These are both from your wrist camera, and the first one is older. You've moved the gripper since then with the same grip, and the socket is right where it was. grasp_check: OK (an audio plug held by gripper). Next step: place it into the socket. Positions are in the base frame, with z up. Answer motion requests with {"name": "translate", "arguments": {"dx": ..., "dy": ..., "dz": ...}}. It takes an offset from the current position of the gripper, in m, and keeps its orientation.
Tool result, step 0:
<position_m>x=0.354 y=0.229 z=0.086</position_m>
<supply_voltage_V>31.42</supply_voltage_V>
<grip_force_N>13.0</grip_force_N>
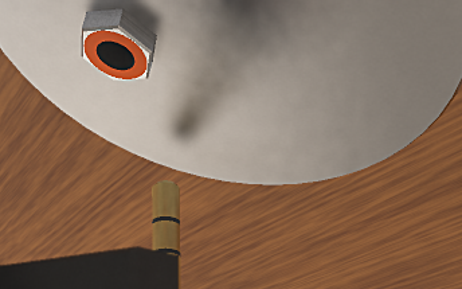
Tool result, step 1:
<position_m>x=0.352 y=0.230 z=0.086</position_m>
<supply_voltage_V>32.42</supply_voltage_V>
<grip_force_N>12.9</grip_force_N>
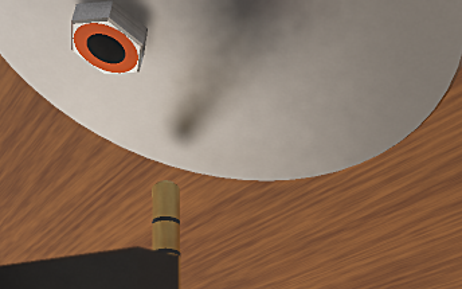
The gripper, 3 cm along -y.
{"name": "translate", "arguments": {"dx": 0.000, "dy": -0.030, "dz": 0.000}}
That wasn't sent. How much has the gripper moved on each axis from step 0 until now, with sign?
x=-0.002 y=0.001 z=0.000
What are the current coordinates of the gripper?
x=0.352 y=0.230 z=0.086
